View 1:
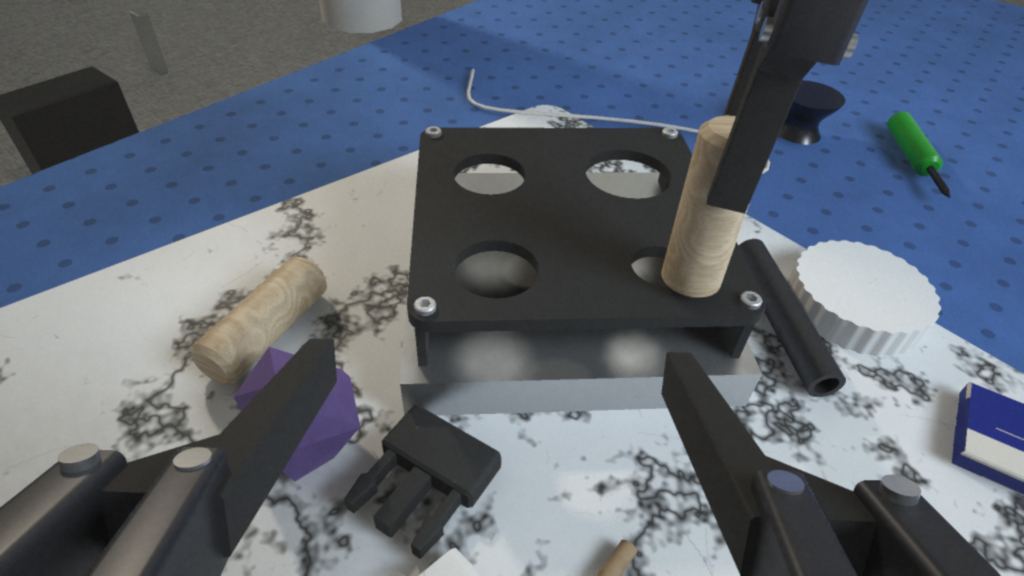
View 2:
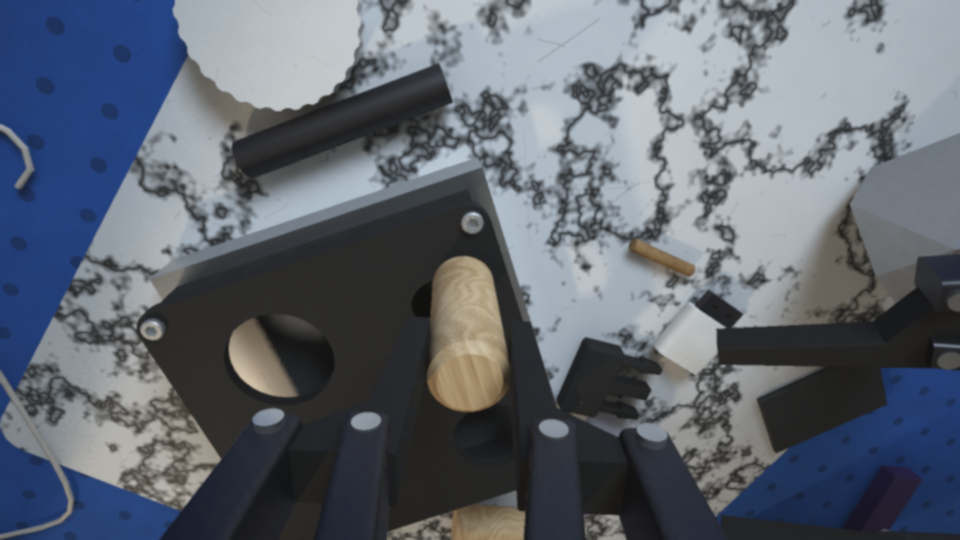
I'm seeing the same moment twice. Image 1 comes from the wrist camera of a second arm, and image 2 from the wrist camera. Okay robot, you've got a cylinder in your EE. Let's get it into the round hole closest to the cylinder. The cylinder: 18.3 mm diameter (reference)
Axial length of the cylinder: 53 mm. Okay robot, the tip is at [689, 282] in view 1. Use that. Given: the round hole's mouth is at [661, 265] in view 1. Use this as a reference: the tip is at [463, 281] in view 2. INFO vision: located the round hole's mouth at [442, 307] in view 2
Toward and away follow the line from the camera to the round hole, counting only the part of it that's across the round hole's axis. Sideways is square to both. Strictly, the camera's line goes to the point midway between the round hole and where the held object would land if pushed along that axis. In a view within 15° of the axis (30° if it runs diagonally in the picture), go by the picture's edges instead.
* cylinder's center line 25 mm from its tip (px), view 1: [709, 216]
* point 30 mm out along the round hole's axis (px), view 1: [683, 189]
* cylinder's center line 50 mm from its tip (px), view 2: [469, 375]
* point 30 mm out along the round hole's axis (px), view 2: [447, 359]
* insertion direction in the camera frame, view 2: [-0.10, -0.38, 0.92]
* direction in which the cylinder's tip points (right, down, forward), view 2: [-0.06, -0.39, 0.92]
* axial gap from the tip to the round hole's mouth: 0.8 mm
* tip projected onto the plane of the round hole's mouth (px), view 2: [462, 280]
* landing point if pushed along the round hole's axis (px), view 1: [688, 284]
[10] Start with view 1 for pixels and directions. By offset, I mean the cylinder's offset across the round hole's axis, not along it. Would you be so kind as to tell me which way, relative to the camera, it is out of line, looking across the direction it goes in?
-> Toward the camera
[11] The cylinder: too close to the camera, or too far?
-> Too close
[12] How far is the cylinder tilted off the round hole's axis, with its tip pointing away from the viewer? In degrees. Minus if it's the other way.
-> -3
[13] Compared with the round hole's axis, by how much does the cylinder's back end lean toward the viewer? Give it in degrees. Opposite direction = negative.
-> -3
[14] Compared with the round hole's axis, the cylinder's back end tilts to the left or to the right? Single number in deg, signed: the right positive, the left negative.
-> -1
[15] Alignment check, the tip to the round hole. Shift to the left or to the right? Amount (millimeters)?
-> left, 9.8 mm
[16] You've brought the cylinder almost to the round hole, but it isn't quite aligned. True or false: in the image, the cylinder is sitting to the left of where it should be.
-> False
